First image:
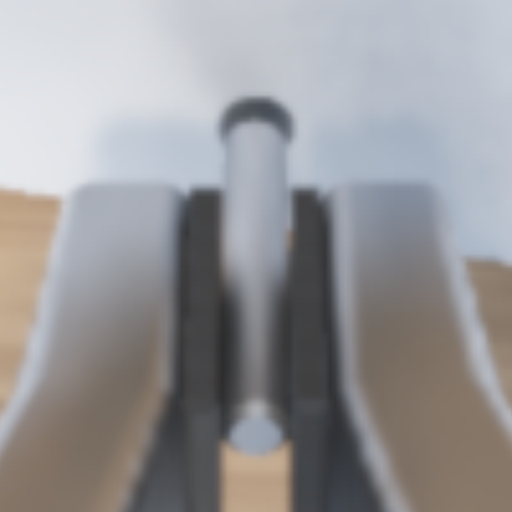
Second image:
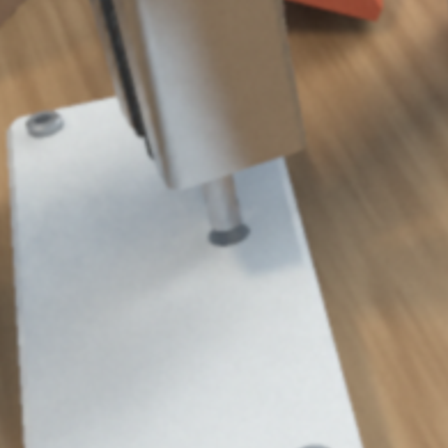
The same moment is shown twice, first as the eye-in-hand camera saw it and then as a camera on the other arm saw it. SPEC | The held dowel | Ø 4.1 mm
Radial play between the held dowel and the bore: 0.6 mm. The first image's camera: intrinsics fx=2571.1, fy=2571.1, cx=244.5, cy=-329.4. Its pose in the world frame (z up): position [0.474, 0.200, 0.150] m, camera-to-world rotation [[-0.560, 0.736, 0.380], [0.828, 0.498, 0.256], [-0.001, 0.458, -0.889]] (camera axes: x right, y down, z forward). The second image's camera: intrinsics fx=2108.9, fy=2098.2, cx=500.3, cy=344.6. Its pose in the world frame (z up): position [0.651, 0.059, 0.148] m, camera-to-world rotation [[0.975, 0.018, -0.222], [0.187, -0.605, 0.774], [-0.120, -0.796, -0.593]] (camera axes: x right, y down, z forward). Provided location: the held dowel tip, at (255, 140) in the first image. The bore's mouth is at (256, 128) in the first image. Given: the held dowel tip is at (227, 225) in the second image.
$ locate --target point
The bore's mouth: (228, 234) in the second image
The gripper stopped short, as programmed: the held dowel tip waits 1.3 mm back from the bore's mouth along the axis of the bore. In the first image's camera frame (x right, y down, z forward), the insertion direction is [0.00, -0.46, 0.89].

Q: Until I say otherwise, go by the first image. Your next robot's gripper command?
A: It's lined up and straight, so guide it straight in.
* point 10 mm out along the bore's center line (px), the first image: (256, 224)
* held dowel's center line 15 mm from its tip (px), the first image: (255, 292)
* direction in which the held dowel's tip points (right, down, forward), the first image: [0.00, -0.46, 0.89]
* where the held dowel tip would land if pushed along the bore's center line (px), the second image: (229, 234)
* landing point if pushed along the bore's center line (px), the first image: (254, 128)
